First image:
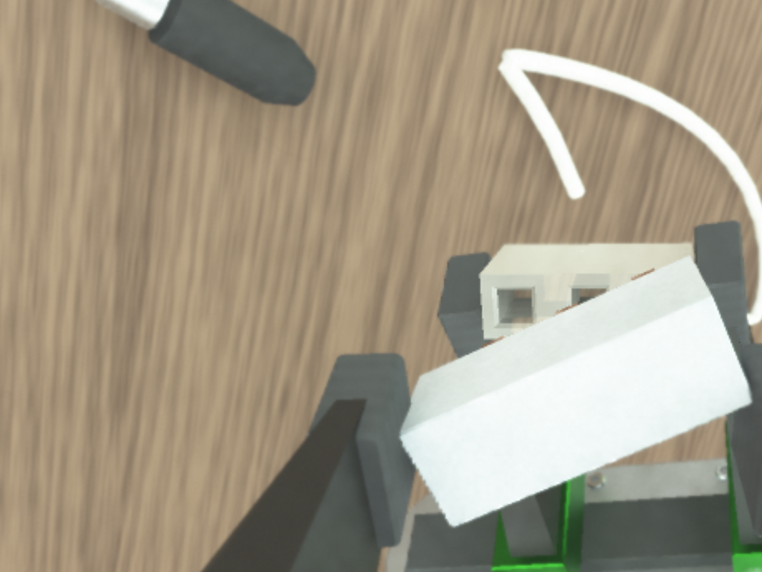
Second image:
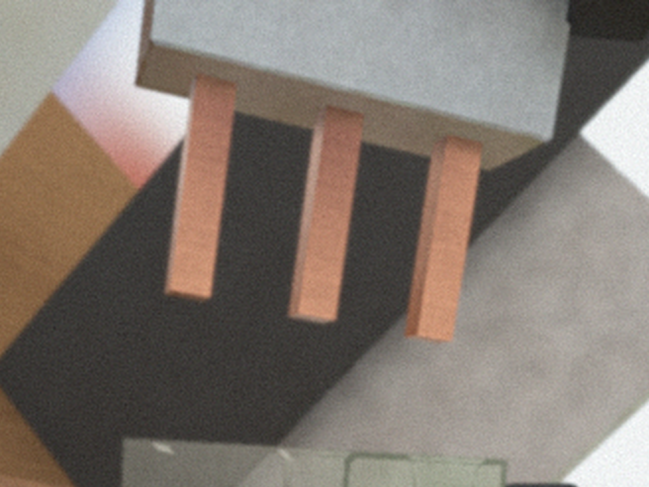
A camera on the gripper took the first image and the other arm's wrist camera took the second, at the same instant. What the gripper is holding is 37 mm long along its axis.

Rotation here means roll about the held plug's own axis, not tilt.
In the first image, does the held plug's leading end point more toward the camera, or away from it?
away

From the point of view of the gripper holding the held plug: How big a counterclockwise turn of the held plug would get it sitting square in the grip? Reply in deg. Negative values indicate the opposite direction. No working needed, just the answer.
-23
